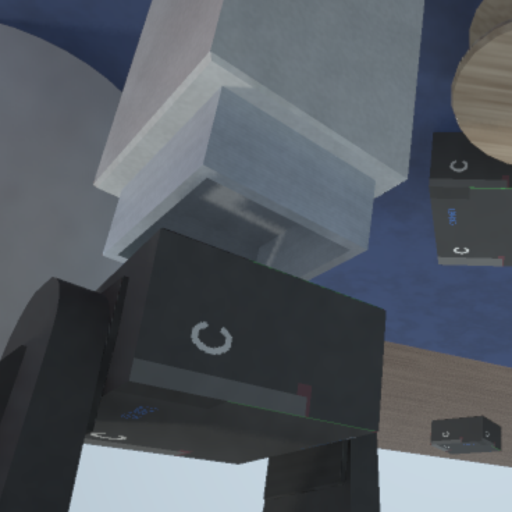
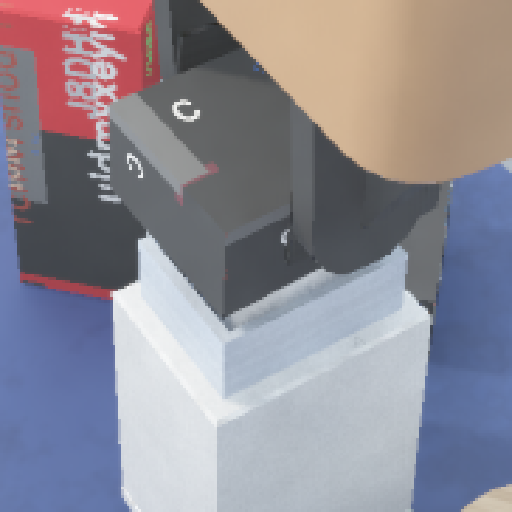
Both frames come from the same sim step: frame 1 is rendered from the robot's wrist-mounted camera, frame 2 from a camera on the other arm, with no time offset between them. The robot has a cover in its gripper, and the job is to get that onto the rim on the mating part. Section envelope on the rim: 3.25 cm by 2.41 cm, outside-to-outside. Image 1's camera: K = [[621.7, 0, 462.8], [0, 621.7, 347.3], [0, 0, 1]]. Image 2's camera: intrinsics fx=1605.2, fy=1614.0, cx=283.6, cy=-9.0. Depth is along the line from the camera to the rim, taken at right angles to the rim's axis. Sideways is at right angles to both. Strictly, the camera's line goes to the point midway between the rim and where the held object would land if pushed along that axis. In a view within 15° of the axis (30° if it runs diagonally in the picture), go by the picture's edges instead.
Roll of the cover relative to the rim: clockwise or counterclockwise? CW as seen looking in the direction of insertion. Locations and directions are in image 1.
counterclockwise
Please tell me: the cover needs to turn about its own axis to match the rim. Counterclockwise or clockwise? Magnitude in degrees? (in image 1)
clockwise, 2°
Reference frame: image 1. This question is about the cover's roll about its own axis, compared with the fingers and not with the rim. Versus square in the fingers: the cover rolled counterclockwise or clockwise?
counterclockwise
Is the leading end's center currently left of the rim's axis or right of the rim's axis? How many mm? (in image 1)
0.0 mm
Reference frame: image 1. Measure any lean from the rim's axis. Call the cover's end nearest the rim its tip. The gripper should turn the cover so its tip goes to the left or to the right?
So the tip goes to the right.
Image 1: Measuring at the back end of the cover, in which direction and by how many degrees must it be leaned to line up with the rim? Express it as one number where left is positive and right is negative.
+2°
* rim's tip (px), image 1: x=231, y=252
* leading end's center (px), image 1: x=218, y=315
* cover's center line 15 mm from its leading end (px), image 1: x=201, y=421
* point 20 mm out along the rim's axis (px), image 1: x=203, y=384
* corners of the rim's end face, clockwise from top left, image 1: x=102, y=255, x=202, y=164, x=367, y=249, x=249, y=310
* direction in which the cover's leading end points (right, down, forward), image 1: [0.01, -0.94, 0.34]
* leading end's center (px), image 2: x=273, y=199
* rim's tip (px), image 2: x=272, y=247
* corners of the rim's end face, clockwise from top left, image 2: x=138, y=240, x=316, y=161, x=407, y=254, x=223, y=344
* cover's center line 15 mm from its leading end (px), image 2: x=278, y=123
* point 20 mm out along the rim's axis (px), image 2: x=275, y=146
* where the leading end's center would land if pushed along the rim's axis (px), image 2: x=272, y=248
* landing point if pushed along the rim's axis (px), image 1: x=231, y=253
